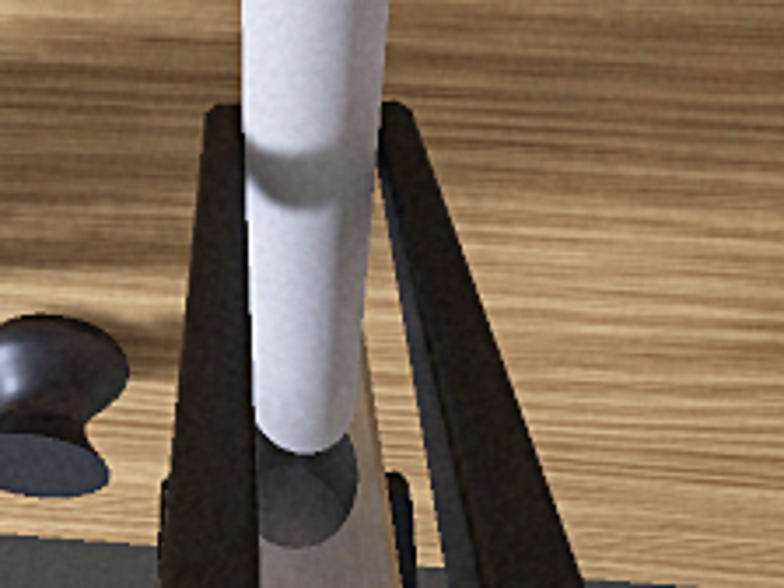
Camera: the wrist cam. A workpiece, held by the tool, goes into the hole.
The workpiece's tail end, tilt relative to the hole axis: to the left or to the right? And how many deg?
0 deg
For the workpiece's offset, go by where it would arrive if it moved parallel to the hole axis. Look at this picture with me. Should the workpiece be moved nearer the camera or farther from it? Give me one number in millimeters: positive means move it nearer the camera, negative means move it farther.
+2 mm
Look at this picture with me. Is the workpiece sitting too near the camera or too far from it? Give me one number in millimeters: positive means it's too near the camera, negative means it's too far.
-2 mm
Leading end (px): (301, 390)
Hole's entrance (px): (291, 465)
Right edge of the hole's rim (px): (358, 474)
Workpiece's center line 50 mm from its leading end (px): (309, 161)
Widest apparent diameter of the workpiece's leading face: 120 px
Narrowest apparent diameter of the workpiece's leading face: 106 px
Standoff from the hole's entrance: 18 mm
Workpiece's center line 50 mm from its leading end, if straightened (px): (310, 161)
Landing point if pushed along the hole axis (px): (299, 454)
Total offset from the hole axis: 2 mm
